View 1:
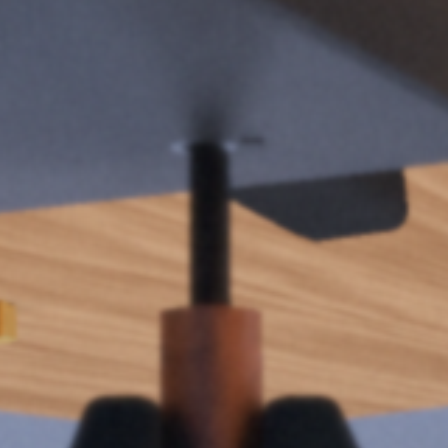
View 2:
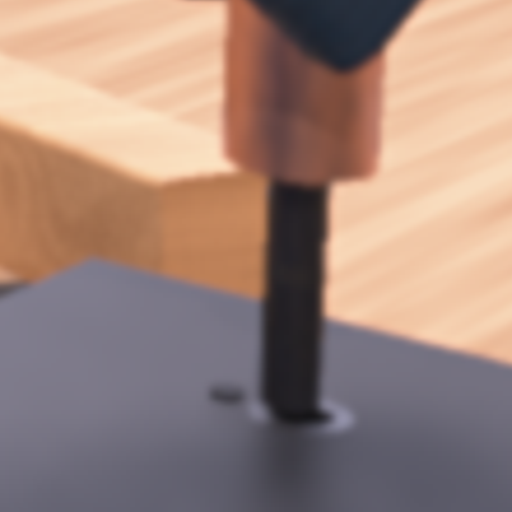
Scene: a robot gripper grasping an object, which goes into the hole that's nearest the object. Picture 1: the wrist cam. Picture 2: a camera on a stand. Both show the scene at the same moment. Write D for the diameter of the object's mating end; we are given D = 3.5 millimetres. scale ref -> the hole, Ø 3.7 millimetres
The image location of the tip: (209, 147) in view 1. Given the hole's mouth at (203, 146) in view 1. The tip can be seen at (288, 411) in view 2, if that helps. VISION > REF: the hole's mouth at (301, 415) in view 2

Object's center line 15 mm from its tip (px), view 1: (210, 324)
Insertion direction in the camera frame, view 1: [0.00, -0.96, 0.28]
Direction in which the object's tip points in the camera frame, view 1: [0.00, -0.96, 0.28]
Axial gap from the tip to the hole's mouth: 0.2 mm
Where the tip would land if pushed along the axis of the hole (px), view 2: (288, 413)
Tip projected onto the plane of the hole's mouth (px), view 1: (209, 145)

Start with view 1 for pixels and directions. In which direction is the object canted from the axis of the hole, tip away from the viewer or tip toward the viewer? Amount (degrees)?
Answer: 0°

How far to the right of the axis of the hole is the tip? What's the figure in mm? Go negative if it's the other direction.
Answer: 0.5
